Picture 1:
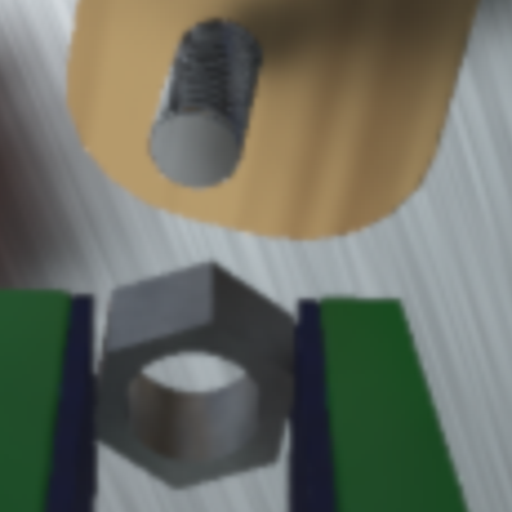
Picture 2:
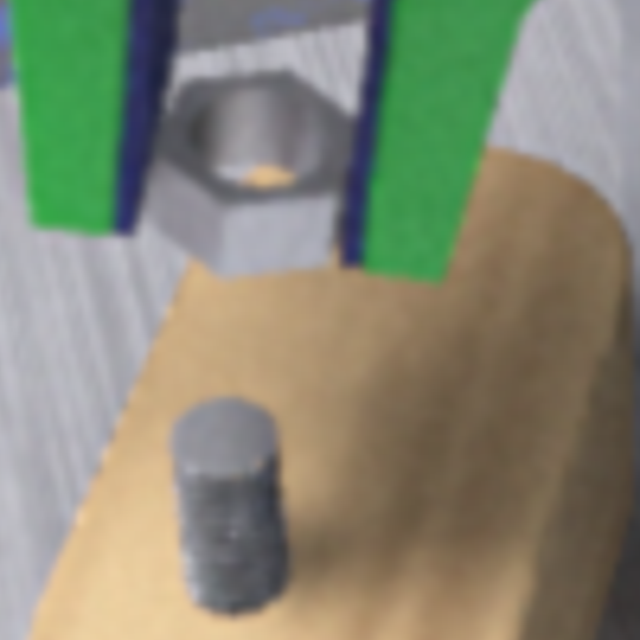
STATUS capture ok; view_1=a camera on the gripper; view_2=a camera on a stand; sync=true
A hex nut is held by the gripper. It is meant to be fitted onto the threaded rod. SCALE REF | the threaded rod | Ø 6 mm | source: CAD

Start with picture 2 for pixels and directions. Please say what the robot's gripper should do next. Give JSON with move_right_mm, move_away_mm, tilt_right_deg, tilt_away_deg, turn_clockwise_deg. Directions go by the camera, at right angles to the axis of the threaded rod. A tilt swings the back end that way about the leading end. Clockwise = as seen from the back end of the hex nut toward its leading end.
{"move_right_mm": -2.5, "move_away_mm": 0.7, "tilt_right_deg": -8, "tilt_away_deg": 1, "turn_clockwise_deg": 0}
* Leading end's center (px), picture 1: [194, 340]
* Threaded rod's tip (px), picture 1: [194, 151]
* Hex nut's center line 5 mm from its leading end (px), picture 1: [193, 407]
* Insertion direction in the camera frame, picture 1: [0.16, -0.42, 0.89]
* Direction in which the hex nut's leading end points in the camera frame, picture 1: [0.02, -0.41, 0.91]
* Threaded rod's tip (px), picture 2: [223, 434]
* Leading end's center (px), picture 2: [251, 211]
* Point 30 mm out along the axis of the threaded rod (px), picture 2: [181, 4]
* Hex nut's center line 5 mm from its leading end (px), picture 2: [258, 138]
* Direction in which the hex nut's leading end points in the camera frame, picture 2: [-0.14, 0.79, 0.60]
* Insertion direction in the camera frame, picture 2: [0.00, 0.79, 0.61]
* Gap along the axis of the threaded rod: 16.5 mm
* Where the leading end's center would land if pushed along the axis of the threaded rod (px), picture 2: [271, 439]
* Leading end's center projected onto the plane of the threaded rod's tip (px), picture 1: [235, 158]
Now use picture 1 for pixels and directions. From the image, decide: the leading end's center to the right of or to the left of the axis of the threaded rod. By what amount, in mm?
Right, 2.6 mm
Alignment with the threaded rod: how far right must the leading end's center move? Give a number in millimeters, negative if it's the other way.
-2.6
